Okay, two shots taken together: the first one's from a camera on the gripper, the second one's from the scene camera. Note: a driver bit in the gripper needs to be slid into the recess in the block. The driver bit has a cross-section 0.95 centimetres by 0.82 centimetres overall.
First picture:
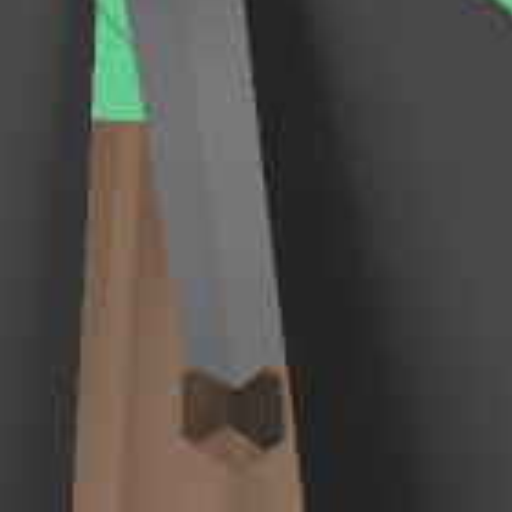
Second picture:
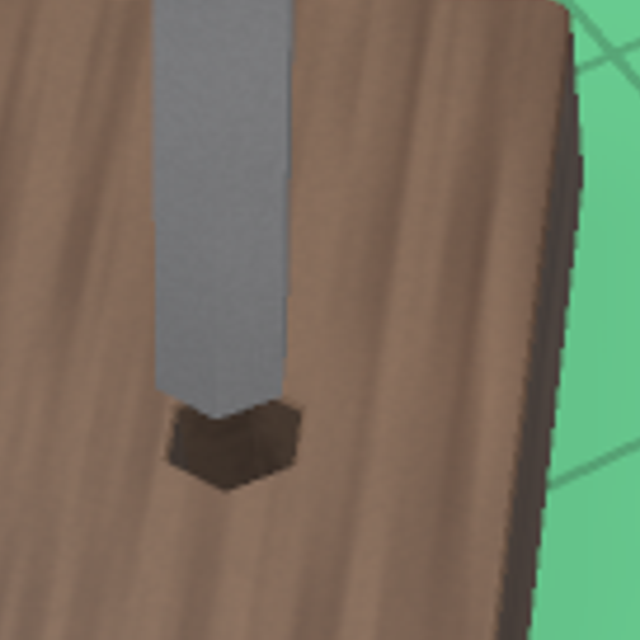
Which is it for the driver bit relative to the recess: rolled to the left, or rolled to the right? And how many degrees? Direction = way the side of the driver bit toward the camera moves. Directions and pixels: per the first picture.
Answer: 2 degrees right

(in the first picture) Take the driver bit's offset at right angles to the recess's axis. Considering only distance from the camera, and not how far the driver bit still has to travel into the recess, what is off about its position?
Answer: It is too far from the camera

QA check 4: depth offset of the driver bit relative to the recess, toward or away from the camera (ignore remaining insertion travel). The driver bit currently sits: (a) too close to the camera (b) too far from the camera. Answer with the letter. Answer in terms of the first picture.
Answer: b

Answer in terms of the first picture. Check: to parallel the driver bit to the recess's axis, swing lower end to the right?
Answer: No

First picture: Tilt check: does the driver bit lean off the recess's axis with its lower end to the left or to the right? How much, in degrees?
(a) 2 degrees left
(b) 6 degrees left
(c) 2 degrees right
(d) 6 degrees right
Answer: d
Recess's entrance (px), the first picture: (232, 403)
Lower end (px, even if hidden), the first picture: (233, 333)
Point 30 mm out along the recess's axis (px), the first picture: (241, 145)
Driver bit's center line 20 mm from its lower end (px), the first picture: (209, 159)
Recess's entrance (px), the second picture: (235, 434)
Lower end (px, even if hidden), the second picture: (221, 371)
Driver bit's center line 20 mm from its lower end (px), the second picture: (222, 158)
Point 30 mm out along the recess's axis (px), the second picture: (184, 116)
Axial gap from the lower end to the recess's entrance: 7.5 mm
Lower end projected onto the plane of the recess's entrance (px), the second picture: (233, 445)
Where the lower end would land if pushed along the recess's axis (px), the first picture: (231, 390)

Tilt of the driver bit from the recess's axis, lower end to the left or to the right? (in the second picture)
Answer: Left

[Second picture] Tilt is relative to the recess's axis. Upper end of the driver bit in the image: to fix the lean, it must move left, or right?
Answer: left
